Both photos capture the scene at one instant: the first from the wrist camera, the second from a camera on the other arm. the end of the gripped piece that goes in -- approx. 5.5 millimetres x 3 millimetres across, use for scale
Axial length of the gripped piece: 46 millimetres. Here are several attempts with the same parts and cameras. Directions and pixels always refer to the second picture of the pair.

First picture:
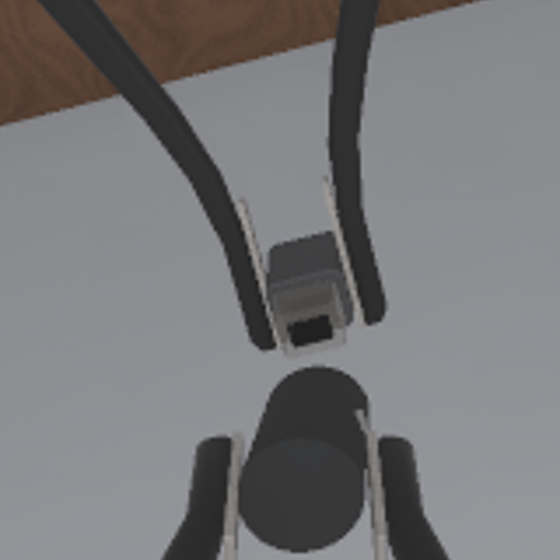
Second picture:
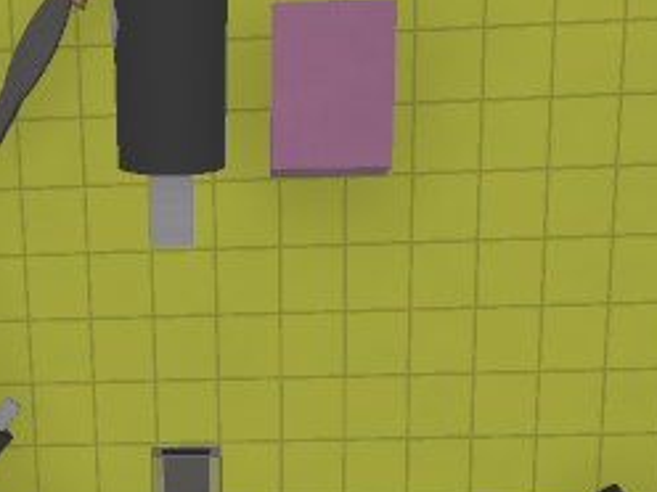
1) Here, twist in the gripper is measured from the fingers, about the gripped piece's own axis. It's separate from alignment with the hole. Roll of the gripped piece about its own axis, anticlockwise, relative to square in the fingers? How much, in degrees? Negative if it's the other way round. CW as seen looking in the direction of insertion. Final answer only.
+13.2
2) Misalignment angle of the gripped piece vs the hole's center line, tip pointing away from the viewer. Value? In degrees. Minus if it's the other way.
+11.4
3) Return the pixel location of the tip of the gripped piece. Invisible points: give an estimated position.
(172, 244)

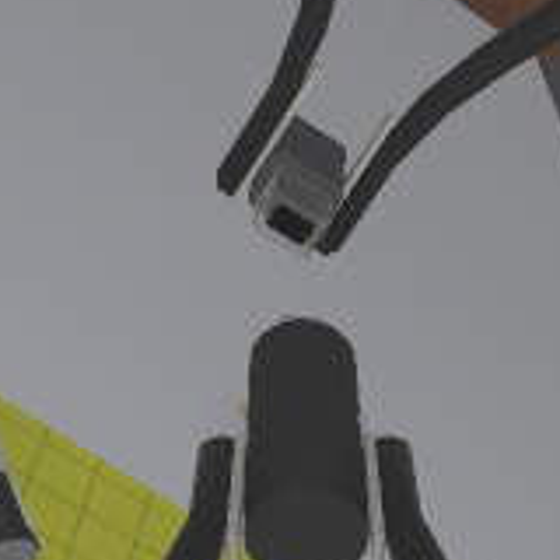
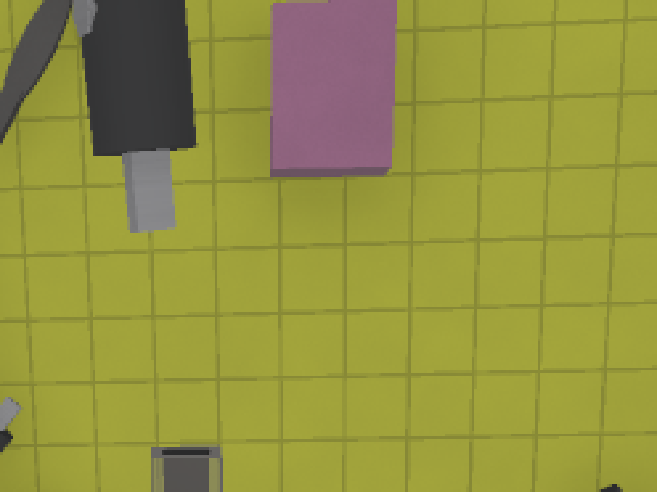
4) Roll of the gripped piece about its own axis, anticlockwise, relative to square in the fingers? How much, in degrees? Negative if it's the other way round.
-5.9
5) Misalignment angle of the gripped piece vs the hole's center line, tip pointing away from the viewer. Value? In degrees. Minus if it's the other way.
0.0
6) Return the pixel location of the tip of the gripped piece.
(152, 230)

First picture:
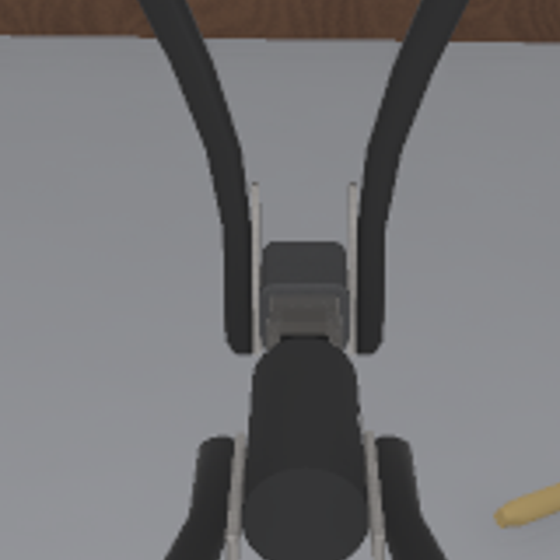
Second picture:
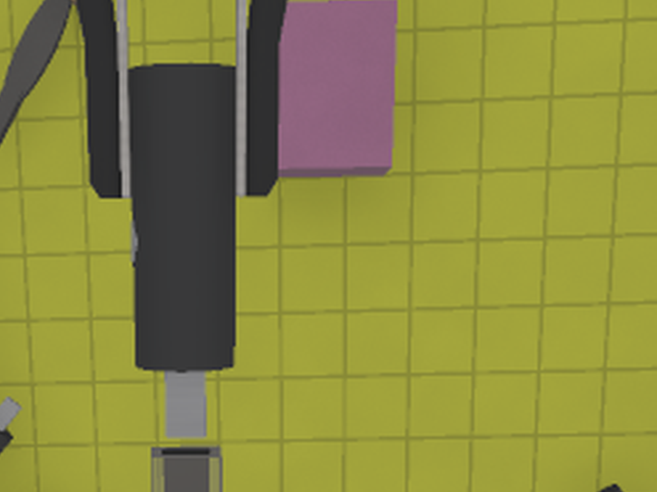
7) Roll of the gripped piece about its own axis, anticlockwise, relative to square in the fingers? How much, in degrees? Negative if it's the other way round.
0.0
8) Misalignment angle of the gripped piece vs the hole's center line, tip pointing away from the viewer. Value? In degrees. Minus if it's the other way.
0.0
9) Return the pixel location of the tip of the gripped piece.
(185, 436)

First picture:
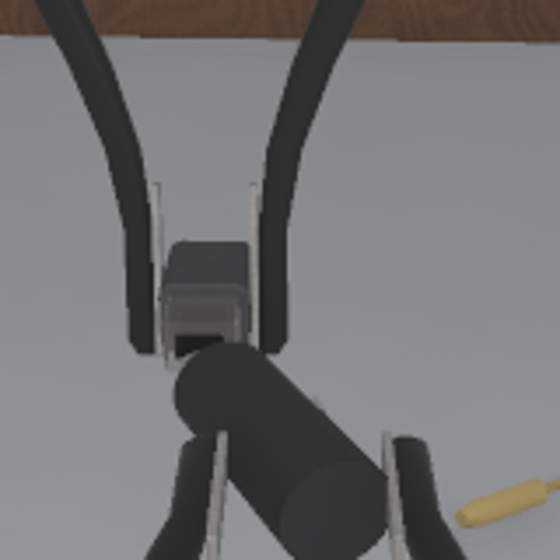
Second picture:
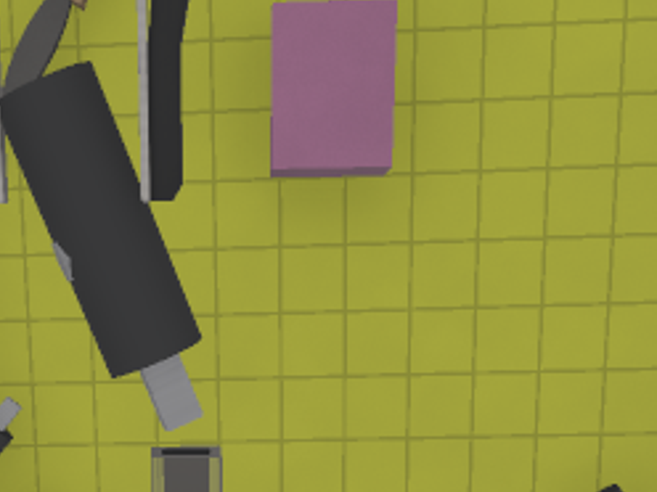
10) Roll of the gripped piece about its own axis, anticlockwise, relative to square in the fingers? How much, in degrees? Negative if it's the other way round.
+14.0
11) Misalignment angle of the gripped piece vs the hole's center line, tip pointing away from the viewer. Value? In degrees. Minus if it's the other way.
+0.1
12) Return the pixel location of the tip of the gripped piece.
(183, 422)

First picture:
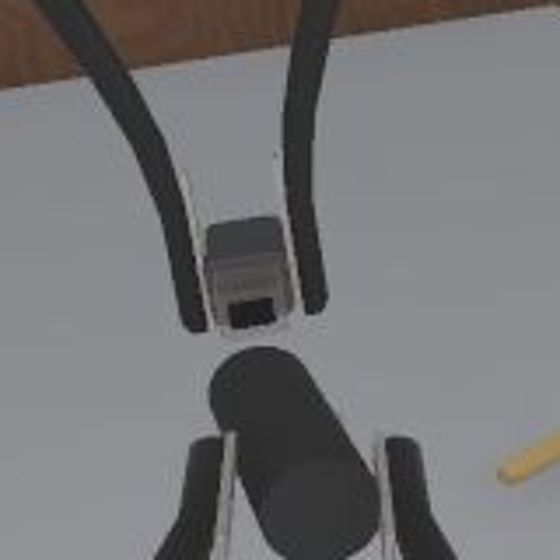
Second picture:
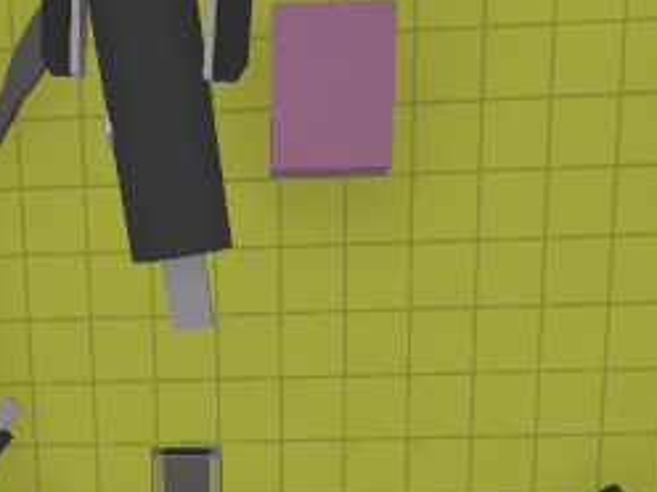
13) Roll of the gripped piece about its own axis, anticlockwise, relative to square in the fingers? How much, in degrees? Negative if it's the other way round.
+0.3
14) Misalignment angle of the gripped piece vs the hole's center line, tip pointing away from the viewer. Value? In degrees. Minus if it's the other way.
+0.8
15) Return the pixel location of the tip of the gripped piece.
(194, 328)

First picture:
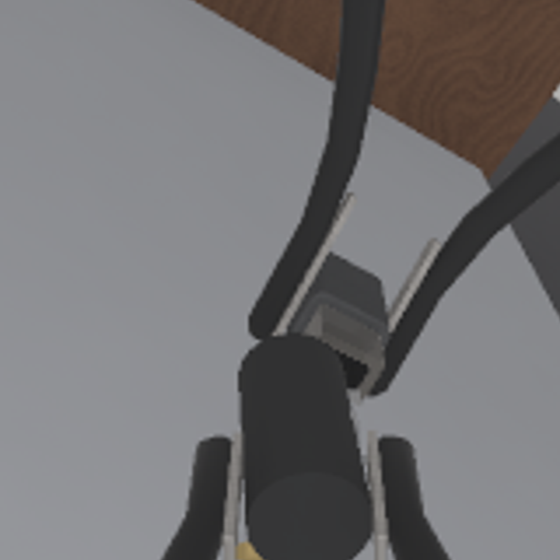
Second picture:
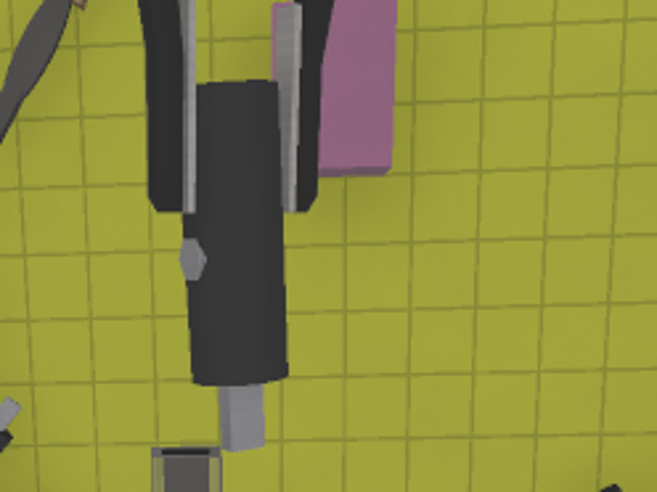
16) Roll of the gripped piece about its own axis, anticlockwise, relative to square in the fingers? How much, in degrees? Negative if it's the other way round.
-0.1
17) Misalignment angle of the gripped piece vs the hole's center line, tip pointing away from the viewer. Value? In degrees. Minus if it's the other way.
+0.2
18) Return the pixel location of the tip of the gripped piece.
(243, 448)
